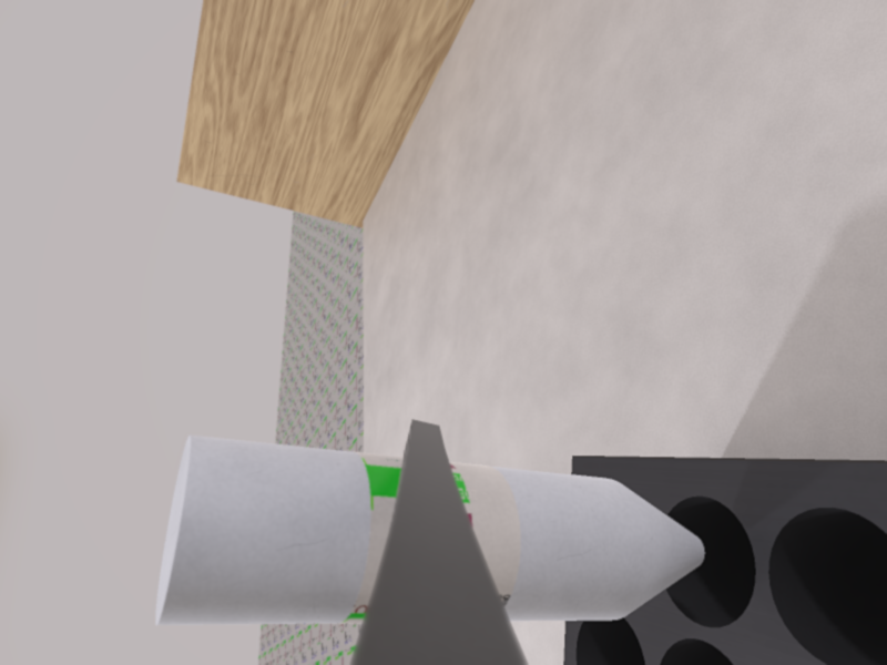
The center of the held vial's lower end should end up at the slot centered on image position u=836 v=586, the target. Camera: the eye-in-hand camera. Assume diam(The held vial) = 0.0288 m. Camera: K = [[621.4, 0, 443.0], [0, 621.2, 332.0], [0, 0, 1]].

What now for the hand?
Shift the held vial 6.2 mm toward the bottom of the picture and 28.2 mm toward the viewer. Then guide it straight in.
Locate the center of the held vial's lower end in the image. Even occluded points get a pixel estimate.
(691, 550)
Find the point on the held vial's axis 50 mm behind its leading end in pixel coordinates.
(507, 541)
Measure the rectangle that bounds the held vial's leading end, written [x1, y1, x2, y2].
[680, 534, 704, 567]
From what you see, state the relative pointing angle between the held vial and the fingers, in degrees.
69°
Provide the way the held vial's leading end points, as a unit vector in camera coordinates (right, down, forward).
[0.90, 0.18, 0.40]
